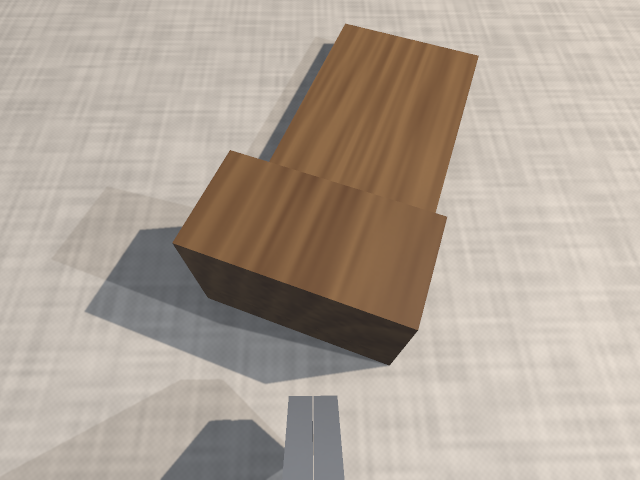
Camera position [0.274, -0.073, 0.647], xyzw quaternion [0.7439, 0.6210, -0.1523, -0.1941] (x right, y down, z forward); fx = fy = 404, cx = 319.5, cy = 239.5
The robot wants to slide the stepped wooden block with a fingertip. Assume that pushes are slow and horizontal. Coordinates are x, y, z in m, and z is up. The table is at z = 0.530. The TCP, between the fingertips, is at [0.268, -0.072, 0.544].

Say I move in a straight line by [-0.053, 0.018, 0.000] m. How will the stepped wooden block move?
It slides along with almost no turn.

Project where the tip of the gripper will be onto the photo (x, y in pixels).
[342, 225]

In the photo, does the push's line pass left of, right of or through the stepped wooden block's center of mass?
Through it
